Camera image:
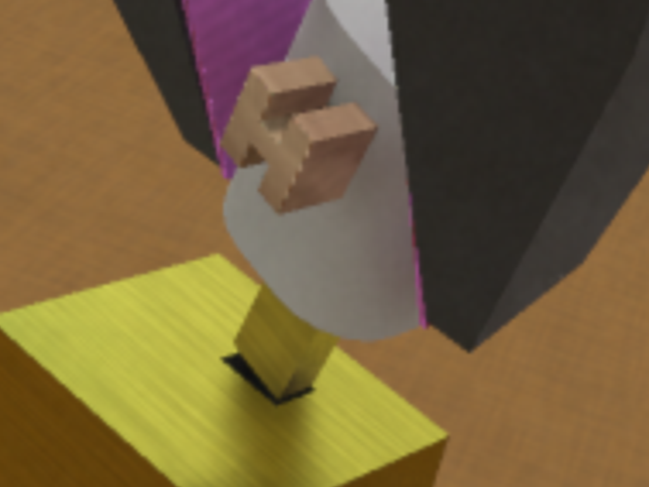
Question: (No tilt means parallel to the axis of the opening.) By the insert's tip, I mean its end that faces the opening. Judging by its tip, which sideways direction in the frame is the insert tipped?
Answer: Left
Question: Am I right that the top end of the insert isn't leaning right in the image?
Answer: No
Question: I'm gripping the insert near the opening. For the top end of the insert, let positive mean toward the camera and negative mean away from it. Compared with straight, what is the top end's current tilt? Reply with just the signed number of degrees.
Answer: 11.4
